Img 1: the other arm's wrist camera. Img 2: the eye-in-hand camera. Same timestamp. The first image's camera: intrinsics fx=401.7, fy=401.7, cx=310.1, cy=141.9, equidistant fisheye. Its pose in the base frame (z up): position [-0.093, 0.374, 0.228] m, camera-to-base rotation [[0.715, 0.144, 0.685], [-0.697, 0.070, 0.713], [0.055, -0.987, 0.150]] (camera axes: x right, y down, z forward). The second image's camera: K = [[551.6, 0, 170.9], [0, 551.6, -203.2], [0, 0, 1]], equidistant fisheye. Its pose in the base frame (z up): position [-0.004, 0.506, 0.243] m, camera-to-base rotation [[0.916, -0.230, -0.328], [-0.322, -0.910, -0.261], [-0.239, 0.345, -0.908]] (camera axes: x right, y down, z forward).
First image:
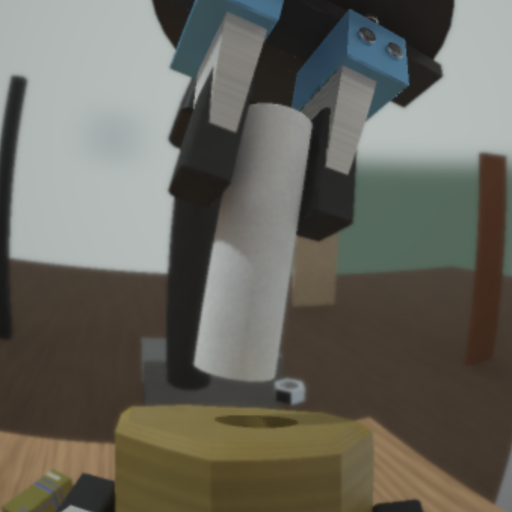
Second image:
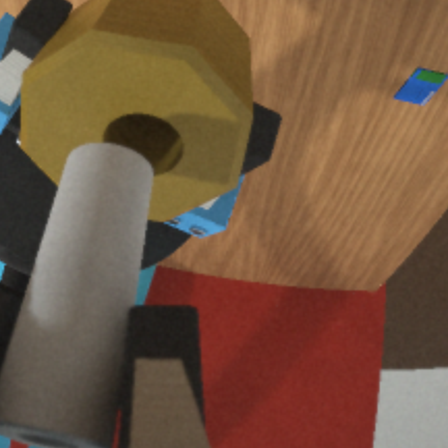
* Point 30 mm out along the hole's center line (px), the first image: (260, 266)
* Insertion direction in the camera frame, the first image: [0.00, 0.86, -0.51]
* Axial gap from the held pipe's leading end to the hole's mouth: 1.0 cm
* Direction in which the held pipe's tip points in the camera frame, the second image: [0.07, -0.20, 0.98]
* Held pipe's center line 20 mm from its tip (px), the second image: (88, 265)
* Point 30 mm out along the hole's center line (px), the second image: (108, 257)
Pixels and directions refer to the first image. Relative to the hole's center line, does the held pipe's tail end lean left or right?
Right
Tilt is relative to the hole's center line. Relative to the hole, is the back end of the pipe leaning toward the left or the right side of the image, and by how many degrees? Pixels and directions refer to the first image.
Toward the right side, 6 degrees
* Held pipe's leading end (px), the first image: (234, 369)
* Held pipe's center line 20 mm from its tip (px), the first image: (250, 264)
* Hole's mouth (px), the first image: (256, 421)
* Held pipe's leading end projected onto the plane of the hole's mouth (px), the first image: (233, 420)
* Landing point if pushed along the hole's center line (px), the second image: (120, 140)
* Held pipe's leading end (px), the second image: (109, 170)
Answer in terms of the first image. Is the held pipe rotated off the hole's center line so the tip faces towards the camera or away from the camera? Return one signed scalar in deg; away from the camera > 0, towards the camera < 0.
11
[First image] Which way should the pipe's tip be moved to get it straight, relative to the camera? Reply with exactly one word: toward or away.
toward
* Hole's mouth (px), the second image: (142, 146)
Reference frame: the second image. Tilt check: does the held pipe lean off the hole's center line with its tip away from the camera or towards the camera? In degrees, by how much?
11° towards
